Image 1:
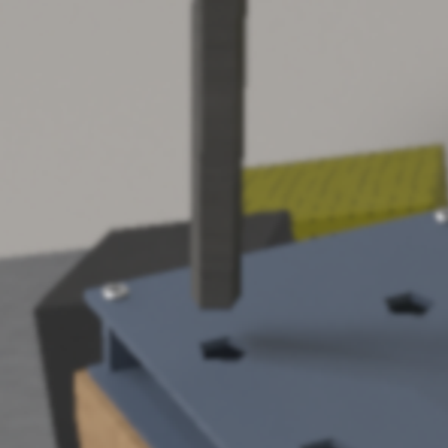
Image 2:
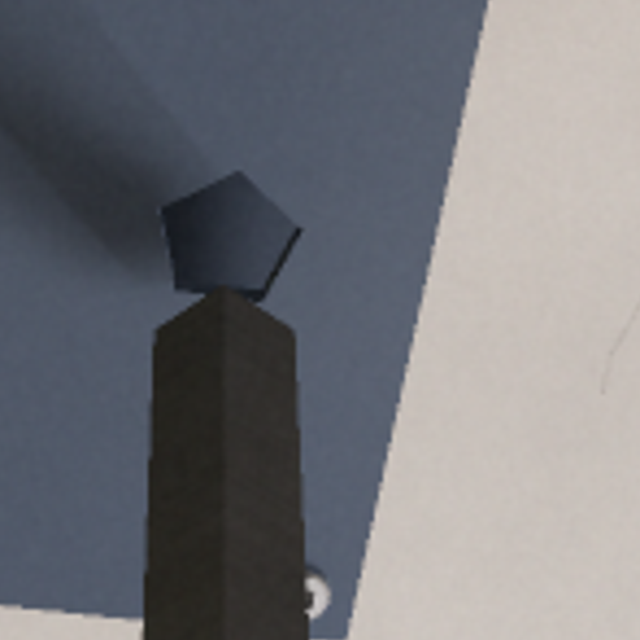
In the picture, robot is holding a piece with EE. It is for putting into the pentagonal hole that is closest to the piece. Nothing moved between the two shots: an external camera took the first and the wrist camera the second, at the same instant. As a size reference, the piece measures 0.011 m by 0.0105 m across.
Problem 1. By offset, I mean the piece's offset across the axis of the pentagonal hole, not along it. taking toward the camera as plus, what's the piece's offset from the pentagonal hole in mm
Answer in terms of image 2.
-4.0 mm
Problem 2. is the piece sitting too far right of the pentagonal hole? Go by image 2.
no
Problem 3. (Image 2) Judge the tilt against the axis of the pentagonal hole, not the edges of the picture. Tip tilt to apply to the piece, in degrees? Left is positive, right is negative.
+2°
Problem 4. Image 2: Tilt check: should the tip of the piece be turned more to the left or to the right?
left
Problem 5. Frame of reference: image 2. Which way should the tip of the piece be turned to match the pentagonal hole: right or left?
Left
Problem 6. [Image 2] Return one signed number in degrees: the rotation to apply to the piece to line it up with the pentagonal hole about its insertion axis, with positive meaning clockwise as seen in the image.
10
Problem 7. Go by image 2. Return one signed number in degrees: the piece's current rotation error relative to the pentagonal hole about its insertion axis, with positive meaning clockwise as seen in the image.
-10
